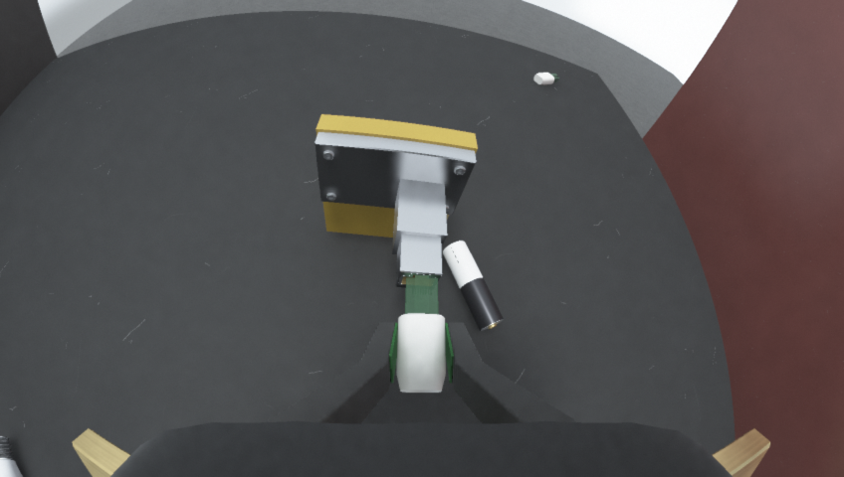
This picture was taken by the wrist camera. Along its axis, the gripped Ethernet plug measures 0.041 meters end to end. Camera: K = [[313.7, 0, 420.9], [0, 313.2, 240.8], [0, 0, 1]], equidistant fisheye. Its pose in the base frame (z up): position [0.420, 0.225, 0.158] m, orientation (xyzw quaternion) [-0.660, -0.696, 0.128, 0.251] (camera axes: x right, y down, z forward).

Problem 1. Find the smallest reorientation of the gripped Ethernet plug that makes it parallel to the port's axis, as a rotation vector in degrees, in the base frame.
[0, 1, 1]
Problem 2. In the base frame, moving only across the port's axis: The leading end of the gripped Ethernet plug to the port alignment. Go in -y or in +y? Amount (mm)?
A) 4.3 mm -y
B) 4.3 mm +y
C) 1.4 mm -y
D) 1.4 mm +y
C
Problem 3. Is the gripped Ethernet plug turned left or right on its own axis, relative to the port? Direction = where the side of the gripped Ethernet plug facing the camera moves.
left
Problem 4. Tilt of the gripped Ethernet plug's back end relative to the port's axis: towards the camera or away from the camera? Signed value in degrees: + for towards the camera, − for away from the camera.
2
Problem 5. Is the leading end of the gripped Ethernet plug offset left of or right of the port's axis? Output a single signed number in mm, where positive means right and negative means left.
1.5
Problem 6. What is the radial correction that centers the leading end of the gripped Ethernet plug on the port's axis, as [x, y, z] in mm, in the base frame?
[0.0, -1.4, -1.2]
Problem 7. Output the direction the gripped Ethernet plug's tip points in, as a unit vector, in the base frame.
[-1.00, 0.01, -0.03]
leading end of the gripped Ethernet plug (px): [422, 281]
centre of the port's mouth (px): [417, 281]
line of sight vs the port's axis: 66°
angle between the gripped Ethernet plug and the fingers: 49°
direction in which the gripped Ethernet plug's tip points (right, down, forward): [0.01, -0.84, 0.54]
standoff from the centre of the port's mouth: 0.3 mm
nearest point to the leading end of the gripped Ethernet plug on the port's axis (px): [417, 282]
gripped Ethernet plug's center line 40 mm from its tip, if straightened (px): [421, 388]
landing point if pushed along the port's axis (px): [422, 280]
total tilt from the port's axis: 2°
